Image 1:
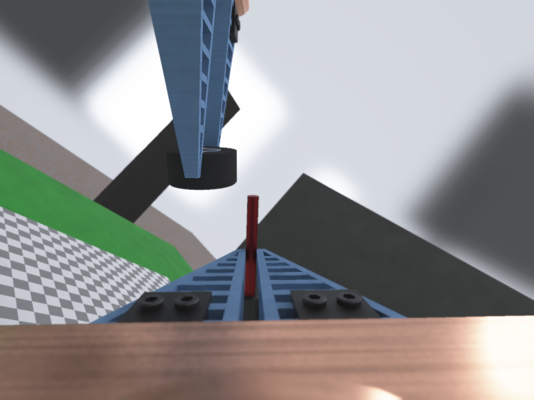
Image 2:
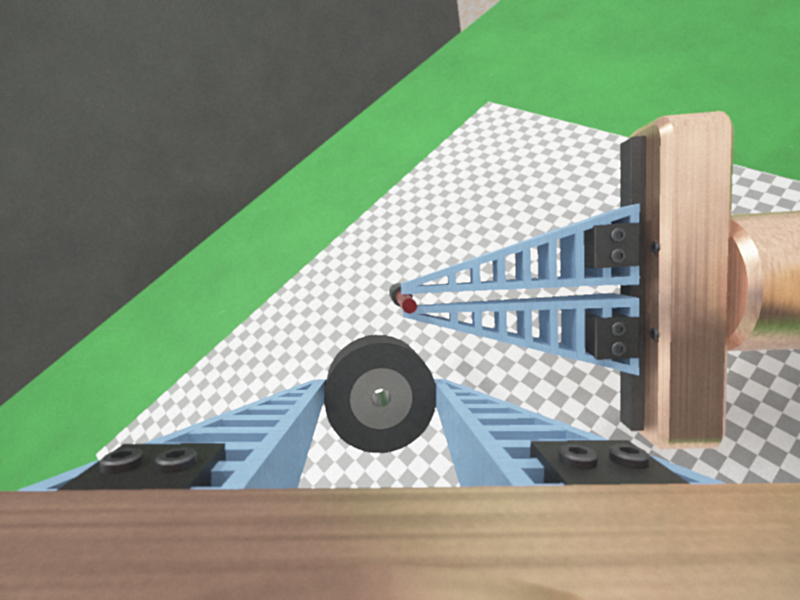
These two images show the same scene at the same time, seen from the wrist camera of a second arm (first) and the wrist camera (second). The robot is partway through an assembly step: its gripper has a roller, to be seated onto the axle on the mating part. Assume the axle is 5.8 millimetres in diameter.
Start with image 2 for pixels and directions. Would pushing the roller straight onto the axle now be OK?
Not yet. Swing the roller's tail end 5 degrees left, pivoting on its leading end. Move the roller 12.1 mm right and 28.0 mm up in the image. Then push it straight on.
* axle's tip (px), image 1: [253, 196]
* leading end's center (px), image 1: [203, 182]
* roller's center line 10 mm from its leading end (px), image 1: [202, 163]
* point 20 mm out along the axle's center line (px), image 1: [254, 155]
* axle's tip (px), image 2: [409, 306]
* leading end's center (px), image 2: [376, 383]
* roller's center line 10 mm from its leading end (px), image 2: [379, 392]
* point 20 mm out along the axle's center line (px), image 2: [413, 311]
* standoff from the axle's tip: 4.2 mm
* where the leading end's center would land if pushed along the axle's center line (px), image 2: [377, 380]
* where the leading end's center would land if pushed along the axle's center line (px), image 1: [203, 189]
